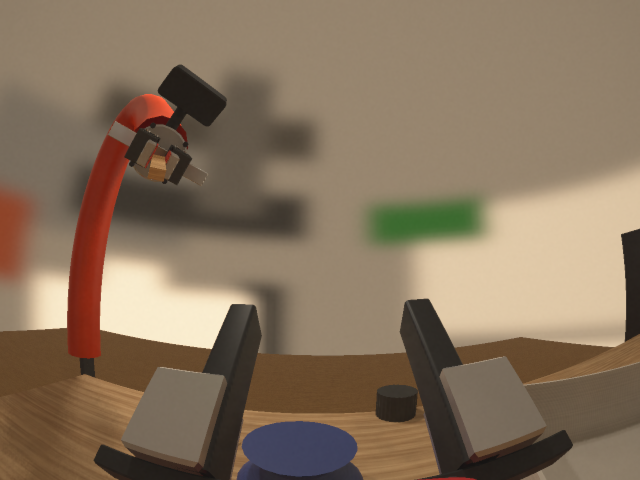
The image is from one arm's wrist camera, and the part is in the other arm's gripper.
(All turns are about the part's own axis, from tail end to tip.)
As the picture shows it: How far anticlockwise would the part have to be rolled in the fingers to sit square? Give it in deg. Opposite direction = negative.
-16
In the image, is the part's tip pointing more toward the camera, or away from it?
Toward
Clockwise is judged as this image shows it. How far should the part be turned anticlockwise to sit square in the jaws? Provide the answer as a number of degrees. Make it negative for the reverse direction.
-16
